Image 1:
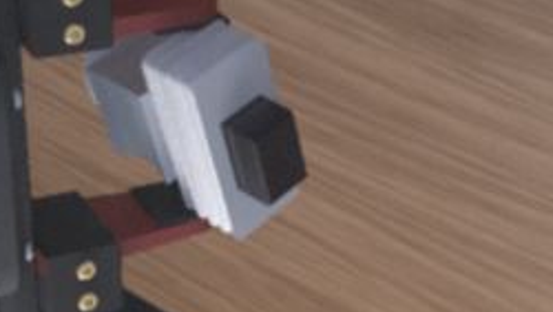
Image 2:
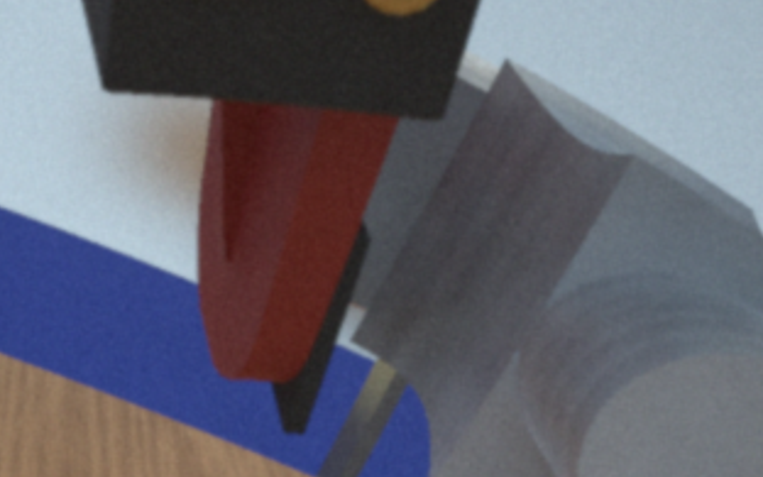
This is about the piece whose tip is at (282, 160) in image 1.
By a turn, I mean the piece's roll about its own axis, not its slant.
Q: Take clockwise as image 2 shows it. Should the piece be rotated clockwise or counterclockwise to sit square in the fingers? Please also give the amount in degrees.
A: 18.4 degrees counterclockwise
